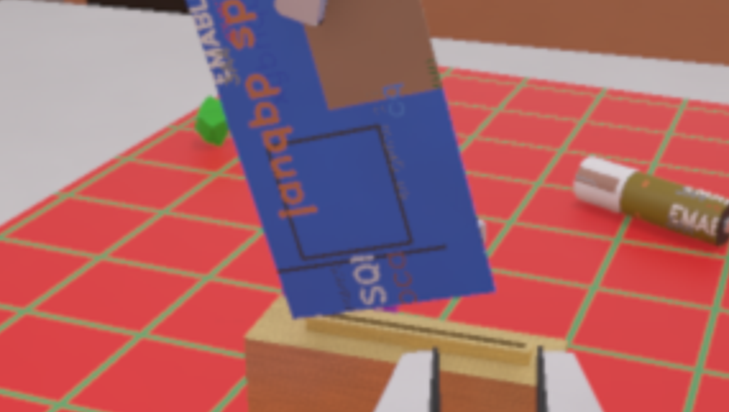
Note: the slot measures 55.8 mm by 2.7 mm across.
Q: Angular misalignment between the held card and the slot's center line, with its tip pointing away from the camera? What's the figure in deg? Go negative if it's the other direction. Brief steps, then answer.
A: If it were straight, the held card would be seen about 61° from end-on
It's seen about 69° from end-on
Its tail end leans 69 - 61 = 8° away from the camera, so its tip points toward the camera
Answer: -8
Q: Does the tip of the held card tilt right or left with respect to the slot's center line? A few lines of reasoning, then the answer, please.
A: Tip at (392, 306)
50 mm back along its center line: (333, 110)
If it were straight, that would be at (393, 110)
The difference has a component of 60.9 px left
At about 4.43 px/mm, that's 60.9 / 4.43 = 13.7 mm
Its tail end leans asin(13.7 / 50) = 16° that way, so its tip points right
Answer: Right
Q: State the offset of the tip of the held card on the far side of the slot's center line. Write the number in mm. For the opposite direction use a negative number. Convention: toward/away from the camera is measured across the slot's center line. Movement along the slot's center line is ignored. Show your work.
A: Tip at (392, 306), slot at (418, 329)
Gap along the axis ≈ 10.2 mm
Pushed straight in, it lands at (391, 342)
Its miss has a component of 13.5 px toward the camera
Scale that way ≈ 2.0 px/mm
Offset = 13.5 / 2.0 = 6.8 mm
Answer: -6.8
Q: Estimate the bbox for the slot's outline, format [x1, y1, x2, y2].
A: [312, 310, 526, 348]
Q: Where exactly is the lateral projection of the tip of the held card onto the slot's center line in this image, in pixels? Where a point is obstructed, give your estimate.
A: (418, 293)
